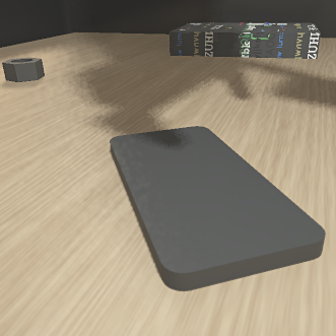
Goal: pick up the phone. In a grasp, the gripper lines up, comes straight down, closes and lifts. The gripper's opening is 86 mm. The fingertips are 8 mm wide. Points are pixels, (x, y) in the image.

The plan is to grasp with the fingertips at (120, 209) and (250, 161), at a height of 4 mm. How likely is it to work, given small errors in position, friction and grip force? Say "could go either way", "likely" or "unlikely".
likely
